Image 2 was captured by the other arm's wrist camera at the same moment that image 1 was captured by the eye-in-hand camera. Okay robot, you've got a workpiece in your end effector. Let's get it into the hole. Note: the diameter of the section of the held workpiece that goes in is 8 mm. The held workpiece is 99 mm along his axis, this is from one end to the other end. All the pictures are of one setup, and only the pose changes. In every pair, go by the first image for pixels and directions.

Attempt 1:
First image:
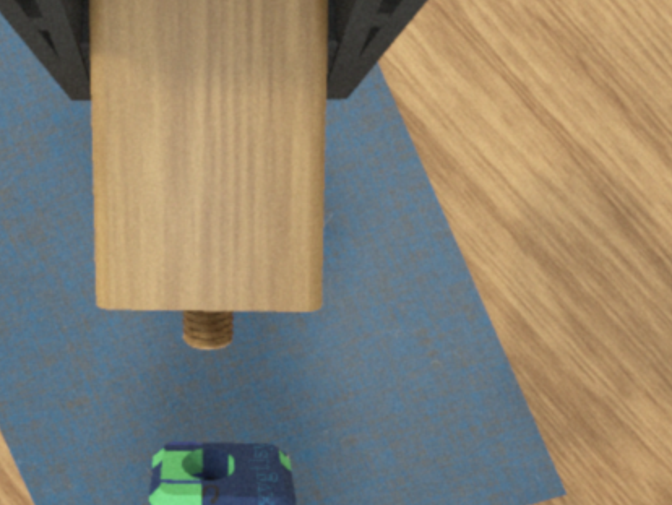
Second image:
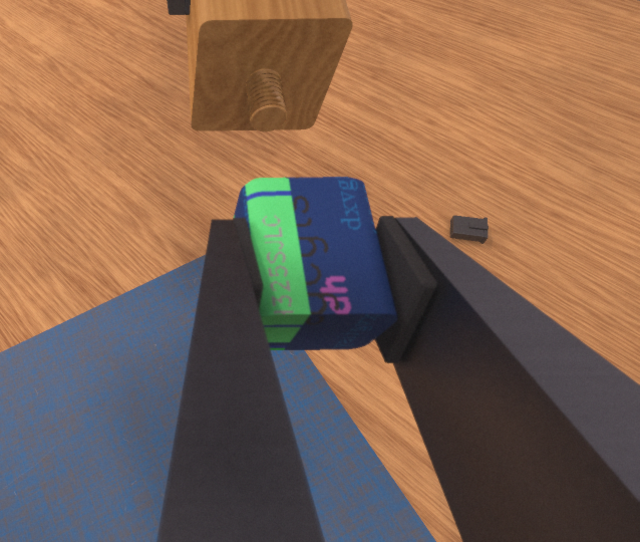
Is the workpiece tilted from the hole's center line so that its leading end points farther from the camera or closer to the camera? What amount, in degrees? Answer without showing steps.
0.0 deg
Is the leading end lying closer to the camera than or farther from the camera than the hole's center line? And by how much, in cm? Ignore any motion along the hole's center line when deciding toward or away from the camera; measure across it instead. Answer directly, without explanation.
0.00 cm
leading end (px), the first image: (208, 338)

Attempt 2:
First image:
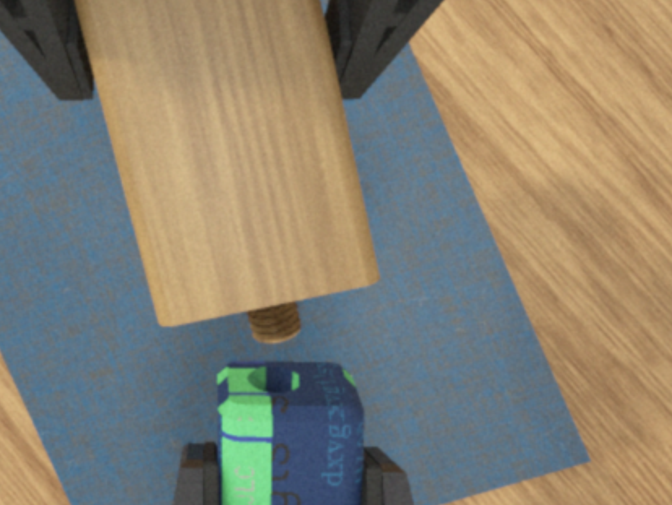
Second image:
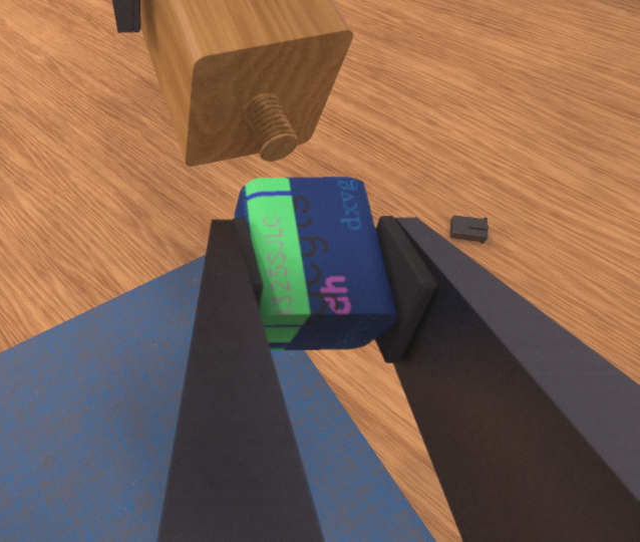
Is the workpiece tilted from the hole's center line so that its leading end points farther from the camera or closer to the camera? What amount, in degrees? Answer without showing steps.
farther, 2.2 deg
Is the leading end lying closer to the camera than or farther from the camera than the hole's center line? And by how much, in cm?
closer, 0.39 cm
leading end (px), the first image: (277, 331)

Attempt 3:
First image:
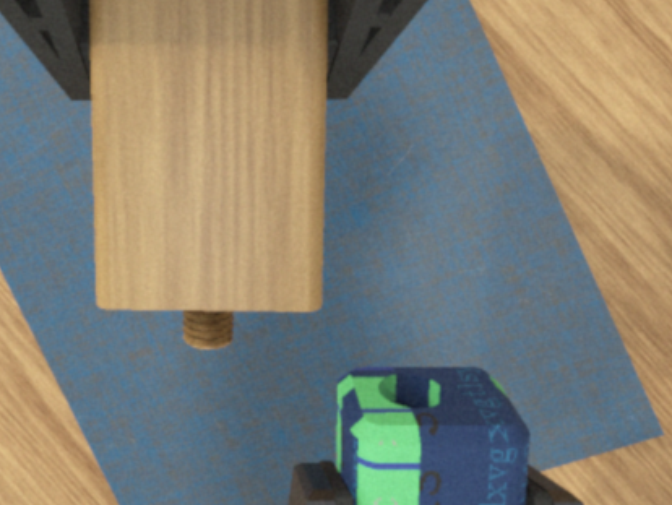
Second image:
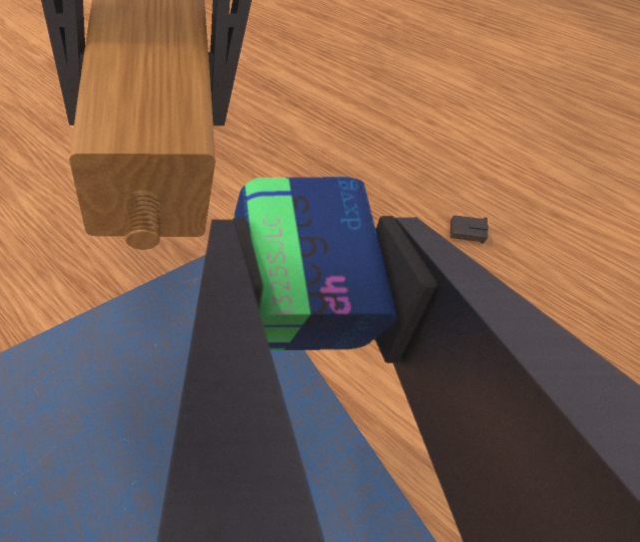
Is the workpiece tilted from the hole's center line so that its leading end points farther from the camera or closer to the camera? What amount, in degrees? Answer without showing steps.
closer, 2.6 deg
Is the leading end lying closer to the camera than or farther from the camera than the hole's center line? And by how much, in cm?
farther, 1.12 cm
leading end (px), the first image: (208, 338)

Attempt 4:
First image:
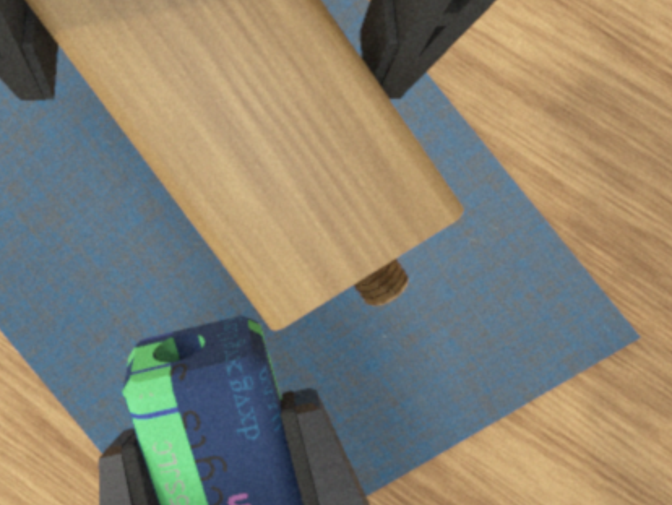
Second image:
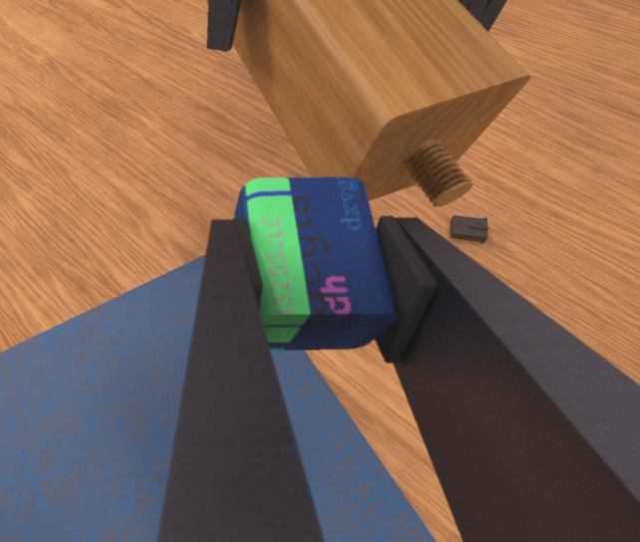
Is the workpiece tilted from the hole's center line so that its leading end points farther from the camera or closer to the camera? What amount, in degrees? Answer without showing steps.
farther, 1.5 deg
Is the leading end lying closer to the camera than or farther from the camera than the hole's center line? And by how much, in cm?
closer, 0.09 cm
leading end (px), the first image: (387, 289)
